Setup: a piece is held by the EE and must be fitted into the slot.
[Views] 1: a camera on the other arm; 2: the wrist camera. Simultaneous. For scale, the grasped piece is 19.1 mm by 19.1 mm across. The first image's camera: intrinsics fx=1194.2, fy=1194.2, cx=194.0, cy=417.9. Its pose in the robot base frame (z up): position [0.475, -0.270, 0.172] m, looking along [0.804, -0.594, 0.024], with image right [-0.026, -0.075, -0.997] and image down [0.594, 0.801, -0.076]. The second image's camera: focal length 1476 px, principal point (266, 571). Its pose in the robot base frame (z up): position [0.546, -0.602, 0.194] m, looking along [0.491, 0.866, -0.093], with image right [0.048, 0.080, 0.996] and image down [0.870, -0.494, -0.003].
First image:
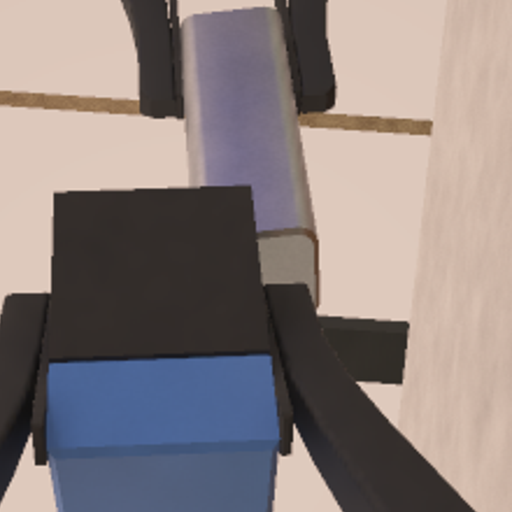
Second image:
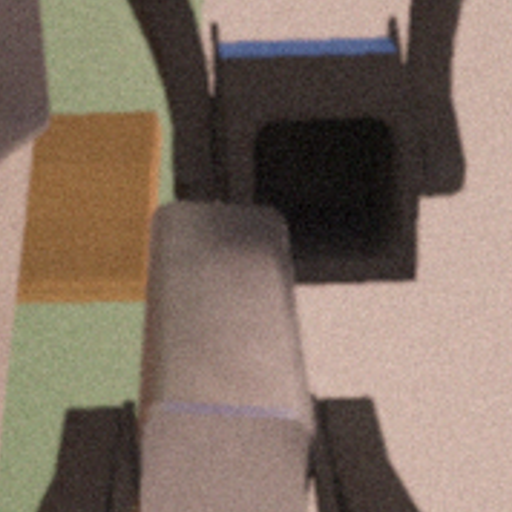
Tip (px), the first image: (258, 281)
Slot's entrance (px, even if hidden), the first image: (155, 257)
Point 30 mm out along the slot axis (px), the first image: (149, 123)
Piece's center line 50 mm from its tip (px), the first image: (237, 93)
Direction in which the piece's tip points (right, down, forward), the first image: [0.04, 0.76, -0.65]
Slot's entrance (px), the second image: (324, 192)
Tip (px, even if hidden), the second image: (215, 266)
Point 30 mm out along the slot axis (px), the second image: (343, 256)
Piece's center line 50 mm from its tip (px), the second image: (220, 430)
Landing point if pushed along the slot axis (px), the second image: (215, 260)
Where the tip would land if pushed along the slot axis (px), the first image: (260, 296)
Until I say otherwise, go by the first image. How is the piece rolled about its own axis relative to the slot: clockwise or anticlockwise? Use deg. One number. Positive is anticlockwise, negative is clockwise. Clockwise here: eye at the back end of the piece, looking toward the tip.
-6
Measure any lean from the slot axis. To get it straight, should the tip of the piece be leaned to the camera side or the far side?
Lean it 4° to the far side.
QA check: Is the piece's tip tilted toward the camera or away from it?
The tip is tilted 4° toward the camera.
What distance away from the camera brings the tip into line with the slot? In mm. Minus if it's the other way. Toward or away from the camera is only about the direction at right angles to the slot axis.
-10.3
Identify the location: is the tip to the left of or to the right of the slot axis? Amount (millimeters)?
Right, 15.3 mm
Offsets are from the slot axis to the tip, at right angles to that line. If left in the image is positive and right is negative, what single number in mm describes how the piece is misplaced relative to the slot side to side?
-15.3 mm
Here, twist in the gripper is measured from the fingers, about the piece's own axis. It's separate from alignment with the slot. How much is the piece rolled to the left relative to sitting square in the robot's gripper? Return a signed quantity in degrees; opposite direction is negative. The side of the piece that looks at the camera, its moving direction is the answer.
6
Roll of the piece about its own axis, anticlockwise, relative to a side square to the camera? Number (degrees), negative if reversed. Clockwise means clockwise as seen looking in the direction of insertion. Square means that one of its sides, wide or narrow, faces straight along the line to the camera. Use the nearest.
1
